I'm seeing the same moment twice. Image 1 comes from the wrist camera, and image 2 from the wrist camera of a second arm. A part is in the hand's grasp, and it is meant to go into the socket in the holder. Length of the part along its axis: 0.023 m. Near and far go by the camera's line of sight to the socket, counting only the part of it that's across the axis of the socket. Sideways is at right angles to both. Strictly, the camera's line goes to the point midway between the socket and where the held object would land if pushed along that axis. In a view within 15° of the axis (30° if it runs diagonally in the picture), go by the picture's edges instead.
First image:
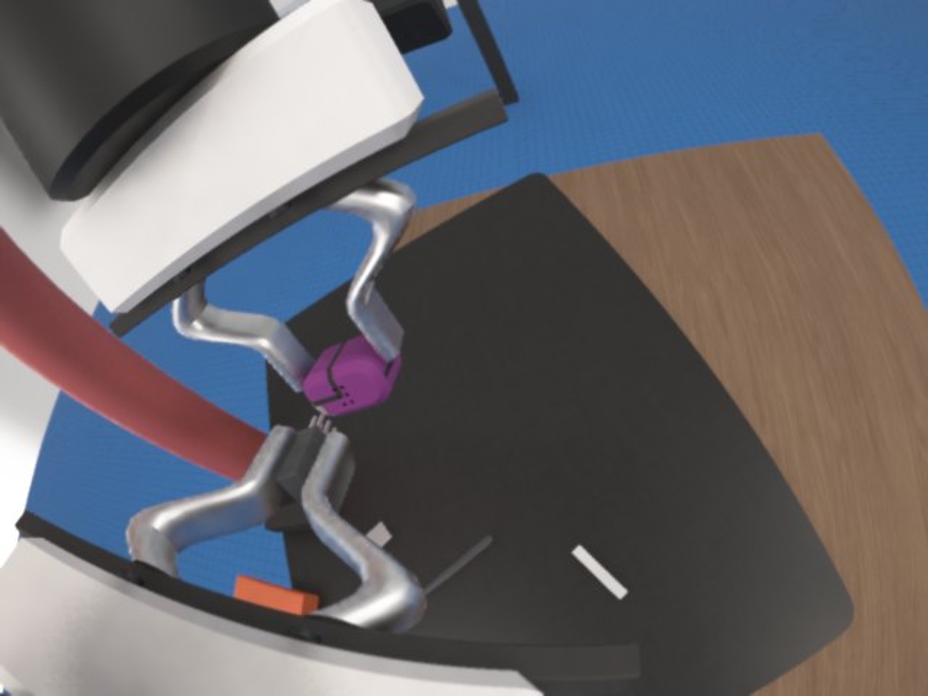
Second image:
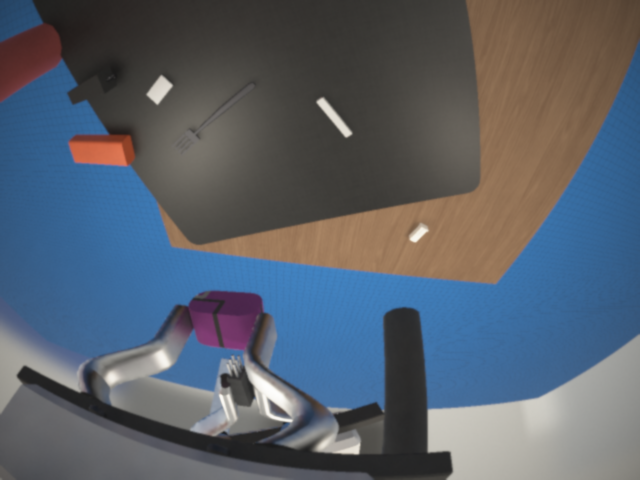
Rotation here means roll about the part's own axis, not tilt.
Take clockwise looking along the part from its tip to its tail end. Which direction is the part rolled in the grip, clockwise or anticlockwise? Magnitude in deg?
Clockwise, 26.4°
